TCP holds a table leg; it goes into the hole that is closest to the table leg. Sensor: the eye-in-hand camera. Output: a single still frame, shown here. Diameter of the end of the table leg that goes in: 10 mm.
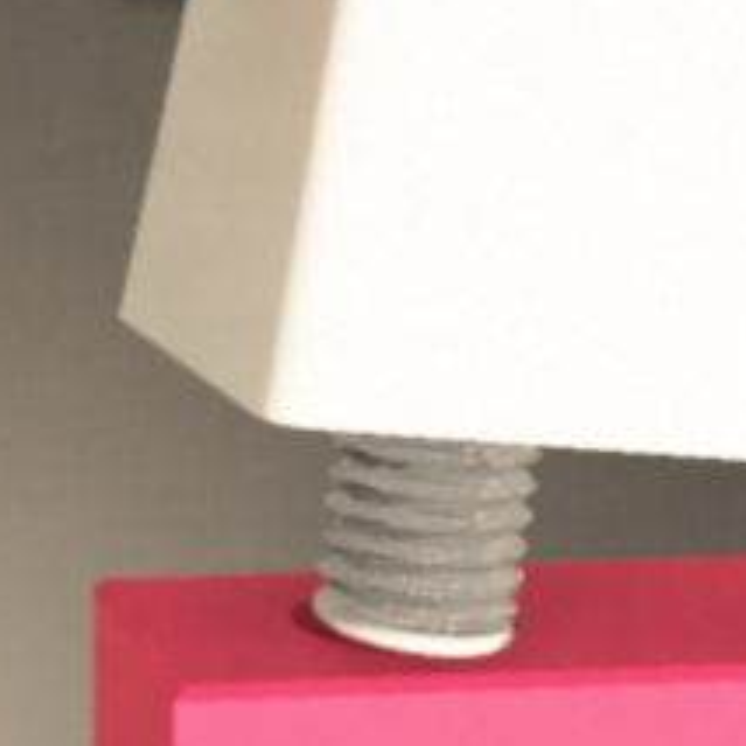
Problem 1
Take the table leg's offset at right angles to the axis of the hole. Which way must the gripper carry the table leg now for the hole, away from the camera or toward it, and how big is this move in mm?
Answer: Away from the camera, 3.5 mm.

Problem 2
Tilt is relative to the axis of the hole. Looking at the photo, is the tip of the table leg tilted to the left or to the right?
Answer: To the left.

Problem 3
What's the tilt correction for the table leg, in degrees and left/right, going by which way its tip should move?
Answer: 6° right

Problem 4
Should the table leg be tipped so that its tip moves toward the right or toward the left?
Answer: Its tip should move toward the right.

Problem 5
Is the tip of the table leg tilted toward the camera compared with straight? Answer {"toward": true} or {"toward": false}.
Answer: {"toward": true}

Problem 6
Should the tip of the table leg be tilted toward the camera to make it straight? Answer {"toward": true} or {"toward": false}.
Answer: {"toward": false}

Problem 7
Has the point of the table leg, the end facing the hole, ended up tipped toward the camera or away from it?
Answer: Toward the camera
